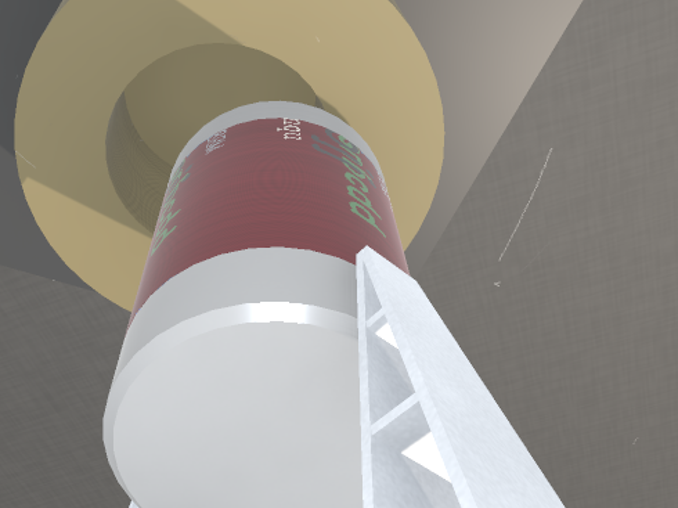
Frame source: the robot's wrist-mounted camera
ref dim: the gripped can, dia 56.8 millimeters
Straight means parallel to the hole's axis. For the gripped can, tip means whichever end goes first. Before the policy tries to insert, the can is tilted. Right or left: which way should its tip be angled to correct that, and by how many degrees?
Left, 3 degrees
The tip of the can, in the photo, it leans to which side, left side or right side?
right
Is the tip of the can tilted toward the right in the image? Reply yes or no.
yes
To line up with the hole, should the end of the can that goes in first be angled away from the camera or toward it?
toward
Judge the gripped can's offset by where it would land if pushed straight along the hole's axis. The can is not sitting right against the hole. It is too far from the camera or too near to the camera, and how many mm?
Too far from the camera, by 11.8 mm.
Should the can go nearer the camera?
Yes
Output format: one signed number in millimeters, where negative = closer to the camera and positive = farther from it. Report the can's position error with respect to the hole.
11.8
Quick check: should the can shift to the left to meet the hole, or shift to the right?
It should shift to the left.
